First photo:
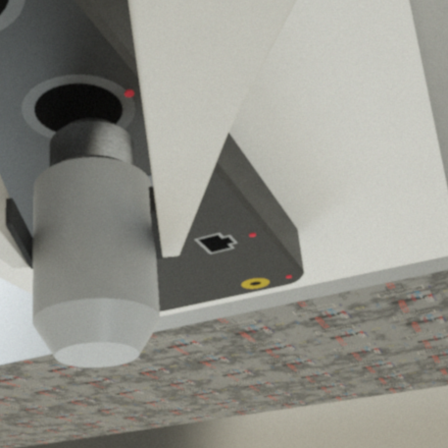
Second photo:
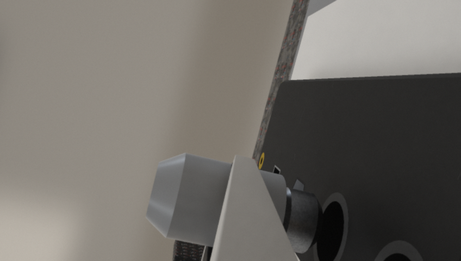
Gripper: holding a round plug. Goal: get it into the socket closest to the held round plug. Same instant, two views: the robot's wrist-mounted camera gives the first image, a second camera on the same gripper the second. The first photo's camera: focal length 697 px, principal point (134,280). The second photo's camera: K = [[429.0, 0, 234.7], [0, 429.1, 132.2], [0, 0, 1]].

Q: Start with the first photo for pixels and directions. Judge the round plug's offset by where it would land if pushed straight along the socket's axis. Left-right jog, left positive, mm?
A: 2.7 mm
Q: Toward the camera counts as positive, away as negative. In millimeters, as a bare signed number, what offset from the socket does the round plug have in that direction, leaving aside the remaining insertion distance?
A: -4.8
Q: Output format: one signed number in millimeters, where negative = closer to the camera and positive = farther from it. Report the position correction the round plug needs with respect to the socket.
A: -4.8
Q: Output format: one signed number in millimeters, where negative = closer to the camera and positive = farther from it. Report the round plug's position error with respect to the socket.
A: 4.8
